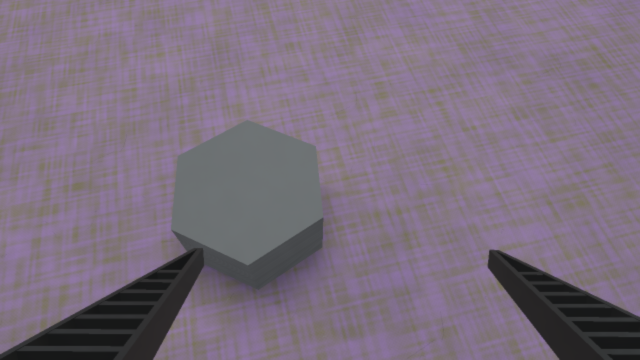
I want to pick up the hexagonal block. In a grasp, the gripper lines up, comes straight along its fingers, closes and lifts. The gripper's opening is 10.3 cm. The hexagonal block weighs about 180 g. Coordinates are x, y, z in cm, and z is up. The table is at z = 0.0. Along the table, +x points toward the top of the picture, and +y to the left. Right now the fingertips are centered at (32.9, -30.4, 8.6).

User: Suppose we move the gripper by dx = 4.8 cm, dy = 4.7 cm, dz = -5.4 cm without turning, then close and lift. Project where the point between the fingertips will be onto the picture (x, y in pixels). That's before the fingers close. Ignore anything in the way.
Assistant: (248, 206)

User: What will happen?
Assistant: It's held firmly, and lifts cleanly.

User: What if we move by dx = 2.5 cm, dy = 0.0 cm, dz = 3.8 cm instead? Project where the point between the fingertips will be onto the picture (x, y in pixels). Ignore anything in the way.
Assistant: (350, 140)

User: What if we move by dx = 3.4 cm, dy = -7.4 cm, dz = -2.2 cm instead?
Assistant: (506, 202)

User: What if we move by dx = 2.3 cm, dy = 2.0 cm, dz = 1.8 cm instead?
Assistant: (289, 176)

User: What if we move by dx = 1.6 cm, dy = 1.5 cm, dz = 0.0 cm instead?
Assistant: (305, 218)

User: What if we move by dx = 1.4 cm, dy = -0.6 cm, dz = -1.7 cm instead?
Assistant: (357, 239)

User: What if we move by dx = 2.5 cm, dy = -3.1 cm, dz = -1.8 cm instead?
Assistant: (414, 215)

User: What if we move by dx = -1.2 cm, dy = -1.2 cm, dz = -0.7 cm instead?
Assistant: (380, 295)

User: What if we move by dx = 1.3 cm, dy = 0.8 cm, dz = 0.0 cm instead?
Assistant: (324, 225)
